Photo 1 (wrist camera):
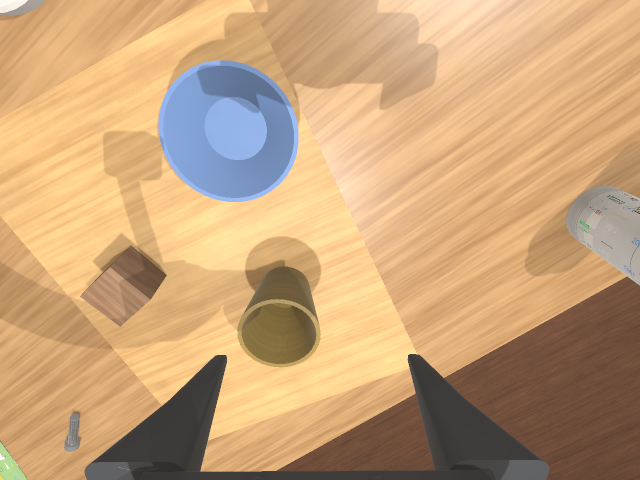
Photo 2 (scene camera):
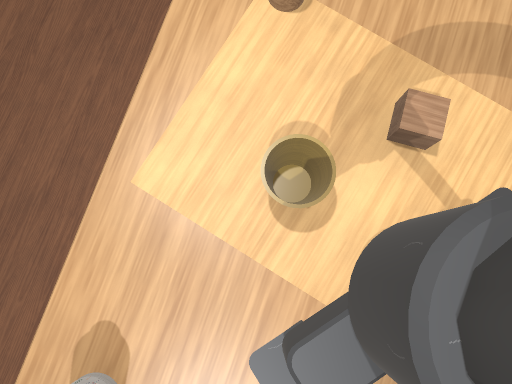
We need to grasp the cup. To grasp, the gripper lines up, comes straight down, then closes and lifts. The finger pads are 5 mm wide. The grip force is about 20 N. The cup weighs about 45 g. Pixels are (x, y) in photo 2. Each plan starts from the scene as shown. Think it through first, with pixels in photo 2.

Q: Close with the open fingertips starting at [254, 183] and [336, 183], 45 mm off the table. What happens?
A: Way in: clear.
The fingers overlap it by 27 mm from their tips.
Width at the pads: 66 mm
Once gripped, the pads press on it head-on.
Weight: about 45 g
Center of mass: [294, 178], 7 mm horizontally from the middle of where it's gripped
The pads can hold that.
Answer: It's held firmly, and lifts cleanly.

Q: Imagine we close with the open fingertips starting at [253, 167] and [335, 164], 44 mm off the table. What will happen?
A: Way in: clear.
The fingers overlap it by 28 mm from their tips.
Width at the pads: 65 mm
Once gripped, the pads press on it about 10° from head-on.
Weight: about 45 g
Center of mass: [294, 178], 11 mm horizontally from the middle of where it's gripped
The pads can hold that.
Answer: It's held firmly, and lifts cleanly.

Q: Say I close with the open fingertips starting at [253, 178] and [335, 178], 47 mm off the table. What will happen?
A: Way in: clear.
The fingers overlap it by 26 mm from their tips.
Width at the pads: 66 mm
Once gripped, the pads press on it head-on.
Weight: about 45 g
Center of mass: [294, 178], 2 mm horizontally from the middle of where it's gripped
The pads can hold that.
Answer: It's held firmly, and lifts cleanly.

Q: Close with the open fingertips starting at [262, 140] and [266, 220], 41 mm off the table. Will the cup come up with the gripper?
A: Way in: clear.
The fingers overlap it by 31 mm from their tips.
They meet a corner or a slope.
That's too steep for friction to hold.
Answer: No

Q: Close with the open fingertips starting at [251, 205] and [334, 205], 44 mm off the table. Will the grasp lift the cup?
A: Way in: clear.
The fingers overlap it by 28 mm from their tips.
They meet a corner or a slope.
That's too steep for friction to hold.
Answer: No.

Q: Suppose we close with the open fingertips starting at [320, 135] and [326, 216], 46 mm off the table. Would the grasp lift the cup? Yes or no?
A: Way in: clear.
The fingers overlap it by 26 mm from their tips.
They meet a corner or a slope.
That's too steep for friction to hold.
Answer: No
